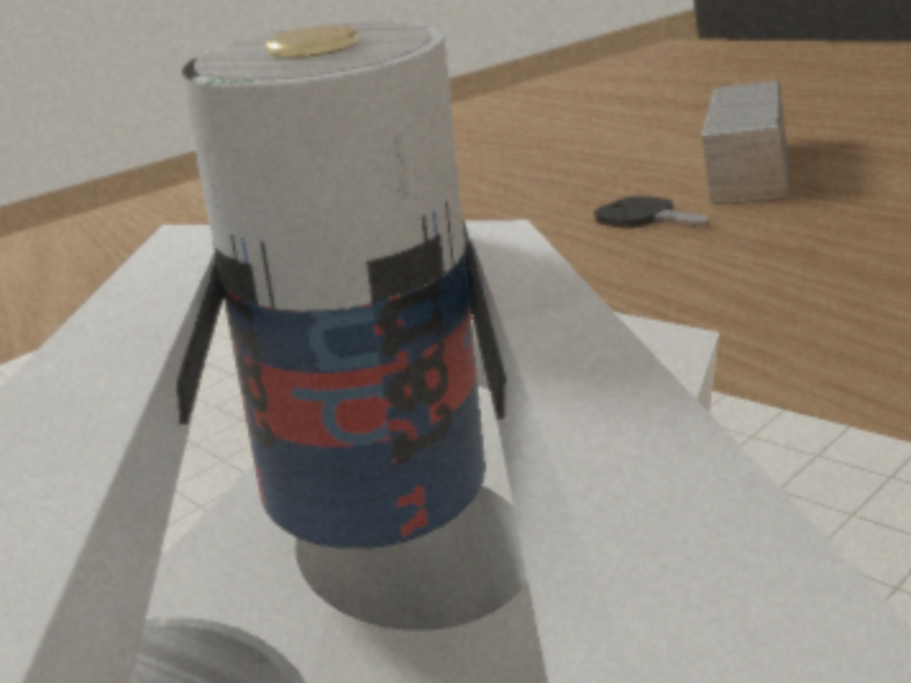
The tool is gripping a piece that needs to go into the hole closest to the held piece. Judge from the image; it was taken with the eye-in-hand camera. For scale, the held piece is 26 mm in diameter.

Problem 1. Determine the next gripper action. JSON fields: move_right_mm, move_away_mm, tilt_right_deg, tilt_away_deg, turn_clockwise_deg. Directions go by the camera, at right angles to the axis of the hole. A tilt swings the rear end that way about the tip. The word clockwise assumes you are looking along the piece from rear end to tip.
{"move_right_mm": 4.8, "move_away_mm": -0.6, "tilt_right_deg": 6, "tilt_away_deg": 0, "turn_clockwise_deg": 0}
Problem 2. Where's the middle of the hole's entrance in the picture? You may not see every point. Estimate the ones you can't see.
(414, 541)
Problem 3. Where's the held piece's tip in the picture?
(372, 474)
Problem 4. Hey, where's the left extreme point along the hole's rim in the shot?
(295, 540)
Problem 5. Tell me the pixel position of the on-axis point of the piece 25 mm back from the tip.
(344, 277)
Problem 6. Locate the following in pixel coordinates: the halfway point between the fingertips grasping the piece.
(346, 237)
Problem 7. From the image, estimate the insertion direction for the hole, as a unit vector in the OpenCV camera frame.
[0.01, 0.94, 0.33]
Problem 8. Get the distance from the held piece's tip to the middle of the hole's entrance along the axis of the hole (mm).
8.7
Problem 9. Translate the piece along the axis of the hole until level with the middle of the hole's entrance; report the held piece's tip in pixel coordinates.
(373, 537)
